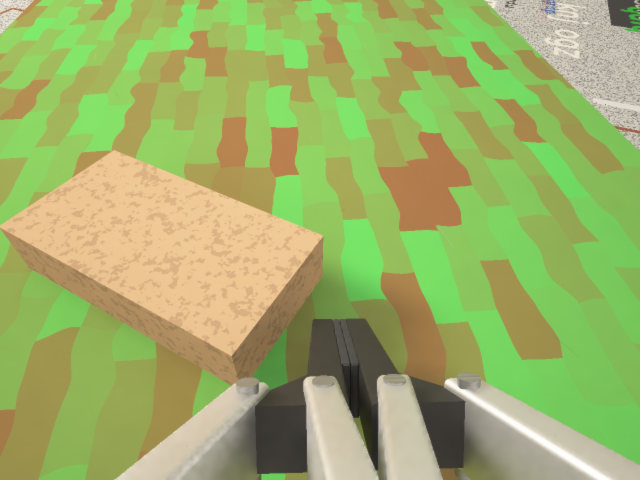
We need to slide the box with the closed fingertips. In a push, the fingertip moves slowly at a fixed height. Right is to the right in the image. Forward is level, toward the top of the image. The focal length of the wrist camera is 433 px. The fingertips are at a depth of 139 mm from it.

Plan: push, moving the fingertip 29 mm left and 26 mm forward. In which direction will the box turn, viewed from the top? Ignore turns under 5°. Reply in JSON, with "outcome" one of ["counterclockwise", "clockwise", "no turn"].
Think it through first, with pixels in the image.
The push goes from [339, 339] to [257, 274].
In the image, it goes mostly left.
The center of mass is at [168, 252]. Projected to the push's height, it's at [169, 256].
The push's line passes above the center of mass.
Pushing left, above the center of mass, turns it counterclockwise.
Answer: {"outcome": "counterclockwise"}
